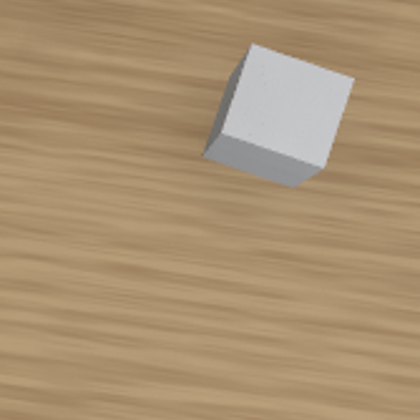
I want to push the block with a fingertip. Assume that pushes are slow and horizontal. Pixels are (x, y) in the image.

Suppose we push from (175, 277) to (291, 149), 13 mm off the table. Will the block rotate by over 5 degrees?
Yes.
